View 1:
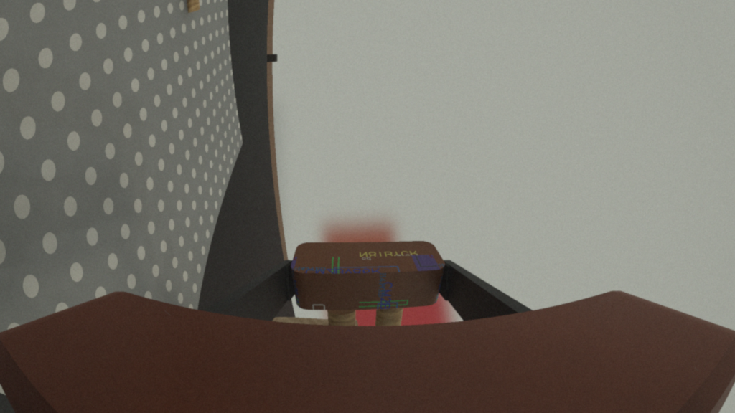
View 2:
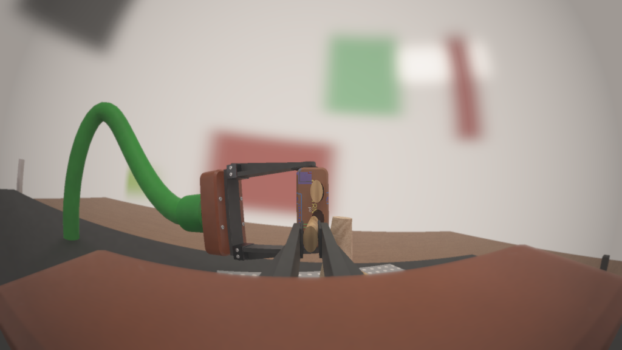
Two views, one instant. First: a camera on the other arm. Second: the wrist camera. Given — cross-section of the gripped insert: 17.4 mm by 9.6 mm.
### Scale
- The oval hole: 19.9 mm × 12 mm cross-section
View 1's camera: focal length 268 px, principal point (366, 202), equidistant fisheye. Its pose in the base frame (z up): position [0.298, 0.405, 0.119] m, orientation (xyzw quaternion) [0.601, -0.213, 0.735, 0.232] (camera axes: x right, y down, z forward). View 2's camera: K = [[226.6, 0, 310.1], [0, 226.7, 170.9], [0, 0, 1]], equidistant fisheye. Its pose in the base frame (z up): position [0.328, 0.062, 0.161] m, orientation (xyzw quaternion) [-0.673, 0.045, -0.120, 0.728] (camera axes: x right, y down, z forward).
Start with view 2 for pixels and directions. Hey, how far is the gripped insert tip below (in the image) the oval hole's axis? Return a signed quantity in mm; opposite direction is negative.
4

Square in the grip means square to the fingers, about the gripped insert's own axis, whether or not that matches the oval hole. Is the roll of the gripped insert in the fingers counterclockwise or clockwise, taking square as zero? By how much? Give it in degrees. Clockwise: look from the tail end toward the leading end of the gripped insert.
0 degrees

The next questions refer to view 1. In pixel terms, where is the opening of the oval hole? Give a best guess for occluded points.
(346, 288)

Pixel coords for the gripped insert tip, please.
(341, 309)

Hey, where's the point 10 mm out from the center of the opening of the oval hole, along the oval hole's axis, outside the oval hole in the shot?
(347, 301)

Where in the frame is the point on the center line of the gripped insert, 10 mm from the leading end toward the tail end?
(341, 320)

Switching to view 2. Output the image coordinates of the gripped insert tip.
(313, 225)

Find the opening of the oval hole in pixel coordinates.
(318, 219)

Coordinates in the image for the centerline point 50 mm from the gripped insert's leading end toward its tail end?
(311, 235)

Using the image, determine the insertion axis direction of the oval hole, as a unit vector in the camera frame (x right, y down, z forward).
[0.05, 0.10, 0.99]

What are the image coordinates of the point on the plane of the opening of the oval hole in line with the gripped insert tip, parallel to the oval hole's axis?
(314, 223)

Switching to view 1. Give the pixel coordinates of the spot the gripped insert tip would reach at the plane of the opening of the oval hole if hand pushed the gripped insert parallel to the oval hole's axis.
(340, 292)

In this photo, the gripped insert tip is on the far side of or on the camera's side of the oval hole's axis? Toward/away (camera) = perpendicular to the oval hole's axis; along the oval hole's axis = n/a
Camera's side
